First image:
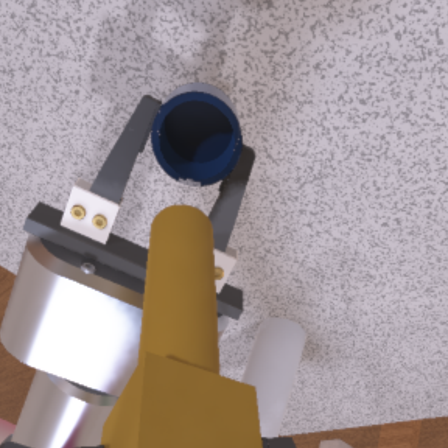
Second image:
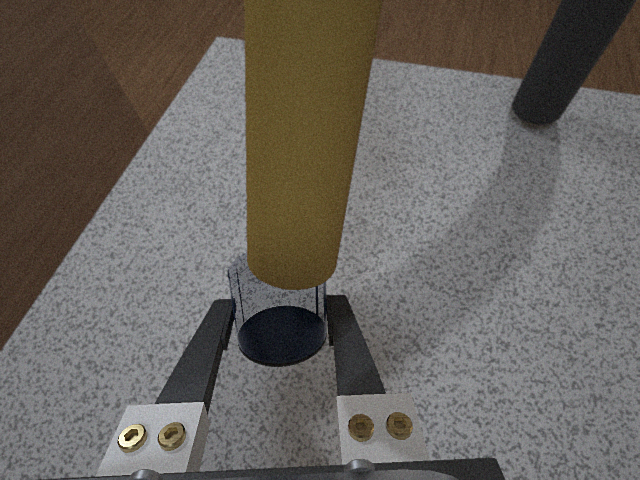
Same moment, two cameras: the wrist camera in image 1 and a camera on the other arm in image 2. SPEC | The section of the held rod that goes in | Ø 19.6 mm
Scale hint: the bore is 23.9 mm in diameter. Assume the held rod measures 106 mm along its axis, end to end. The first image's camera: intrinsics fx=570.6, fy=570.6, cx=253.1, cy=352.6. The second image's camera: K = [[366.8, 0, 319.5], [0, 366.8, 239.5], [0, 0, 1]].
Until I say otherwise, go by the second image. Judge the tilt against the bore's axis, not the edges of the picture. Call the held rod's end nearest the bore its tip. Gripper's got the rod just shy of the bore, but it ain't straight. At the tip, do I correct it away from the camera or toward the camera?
Toward

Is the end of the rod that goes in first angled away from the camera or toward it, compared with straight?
away

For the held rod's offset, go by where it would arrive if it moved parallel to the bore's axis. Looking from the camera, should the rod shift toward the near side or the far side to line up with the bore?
Far side

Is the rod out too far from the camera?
No

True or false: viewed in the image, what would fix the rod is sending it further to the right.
False

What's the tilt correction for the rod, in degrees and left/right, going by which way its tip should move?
6° right

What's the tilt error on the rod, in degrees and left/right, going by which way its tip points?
6° left

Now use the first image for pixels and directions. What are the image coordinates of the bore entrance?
(197, 141)

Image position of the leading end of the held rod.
(182, 228)

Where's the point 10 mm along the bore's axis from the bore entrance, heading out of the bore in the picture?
(196, 147)

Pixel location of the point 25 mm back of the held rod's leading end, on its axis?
(181, 275)

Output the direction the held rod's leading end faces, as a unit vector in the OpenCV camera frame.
[-0.08, -0.69, 0.72]

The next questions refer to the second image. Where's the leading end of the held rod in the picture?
(291, 265)

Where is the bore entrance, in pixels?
(277, 265)

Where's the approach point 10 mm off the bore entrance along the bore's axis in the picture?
(274, 235)

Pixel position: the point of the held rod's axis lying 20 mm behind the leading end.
(298, 185)

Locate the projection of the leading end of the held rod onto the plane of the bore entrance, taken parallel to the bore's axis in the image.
(294, 314)

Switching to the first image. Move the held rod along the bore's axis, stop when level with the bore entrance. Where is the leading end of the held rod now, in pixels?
(184, 215)

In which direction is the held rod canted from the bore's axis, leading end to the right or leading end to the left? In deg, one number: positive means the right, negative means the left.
-1

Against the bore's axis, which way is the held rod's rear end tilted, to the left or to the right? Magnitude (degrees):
1° right
